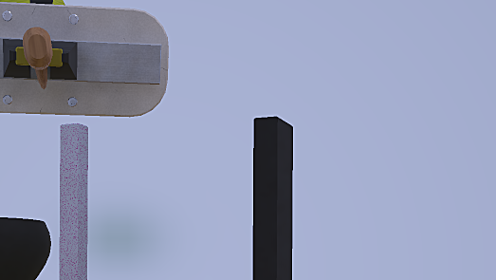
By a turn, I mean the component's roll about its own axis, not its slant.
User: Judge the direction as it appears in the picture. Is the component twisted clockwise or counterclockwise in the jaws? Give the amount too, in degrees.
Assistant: counterclockwise, 8°
